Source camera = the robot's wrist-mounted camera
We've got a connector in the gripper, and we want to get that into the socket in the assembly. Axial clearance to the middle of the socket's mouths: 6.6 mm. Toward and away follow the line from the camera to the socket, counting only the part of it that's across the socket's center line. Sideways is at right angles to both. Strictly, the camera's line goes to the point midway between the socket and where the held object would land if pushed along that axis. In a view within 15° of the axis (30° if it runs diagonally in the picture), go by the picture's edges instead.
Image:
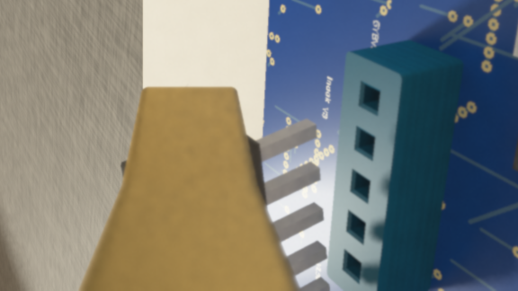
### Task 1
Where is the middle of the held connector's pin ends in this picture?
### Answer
[319, 211]
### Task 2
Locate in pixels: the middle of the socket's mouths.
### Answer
[360, 186]
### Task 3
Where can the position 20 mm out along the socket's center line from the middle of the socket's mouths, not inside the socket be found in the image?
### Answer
[260, 218]
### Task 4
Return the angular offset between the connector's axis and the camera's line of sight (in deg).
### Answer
62 degrees
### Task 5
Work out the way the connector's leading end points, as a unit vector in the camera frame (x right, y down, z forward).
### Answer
[0.87, -0.29, 0.39]
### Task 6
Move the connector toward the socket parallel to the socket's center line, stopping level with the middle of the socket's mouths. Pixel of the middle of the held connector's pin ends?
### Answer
[349, 200]
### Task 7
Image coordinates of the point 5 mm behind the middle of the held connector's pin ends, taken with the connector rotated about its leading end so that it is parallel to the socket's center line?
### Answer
[294, 219]
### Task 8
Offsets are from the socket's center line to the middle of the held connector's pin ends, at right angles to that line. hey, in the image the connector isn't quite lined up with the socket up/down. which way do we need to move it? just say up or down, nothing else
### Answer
up
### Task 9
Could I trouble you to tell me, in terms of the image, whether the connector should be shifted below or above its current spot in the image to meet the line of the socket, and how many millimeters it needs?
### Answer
Above, 1.7 mm
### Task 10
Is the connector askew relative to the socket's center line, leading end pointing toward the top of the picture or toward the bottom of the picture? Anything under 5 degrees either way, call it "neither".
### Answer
up
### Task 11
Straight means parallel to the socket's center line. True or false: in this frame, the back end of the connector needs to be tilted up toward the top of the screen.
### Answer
True
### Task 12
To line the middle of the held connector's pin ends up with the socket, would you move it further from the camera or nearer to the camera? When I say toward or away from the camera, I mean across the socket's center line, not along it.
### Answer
nearer
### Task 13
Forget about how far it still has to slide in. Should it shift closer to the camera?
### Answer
Yes
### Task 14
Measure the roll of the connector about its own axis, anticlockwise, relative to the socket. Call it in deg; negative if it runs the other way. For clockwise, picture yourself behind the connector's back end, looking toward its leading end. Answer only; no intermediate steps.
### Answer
1
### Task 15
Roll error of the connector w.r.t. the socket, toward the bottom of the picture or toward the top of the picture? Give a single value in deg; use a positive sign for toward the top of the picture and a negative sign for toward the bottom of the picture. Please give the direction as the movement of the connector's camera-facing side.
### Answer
1
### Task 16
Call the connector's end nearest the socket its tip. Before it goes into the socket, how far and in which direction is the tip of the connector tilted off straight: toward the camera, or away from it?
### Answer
6° toward the camera
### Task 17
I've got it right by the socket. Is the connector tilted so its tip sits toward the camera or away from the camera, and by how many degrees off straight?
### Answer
Tip toward the camera, 6°
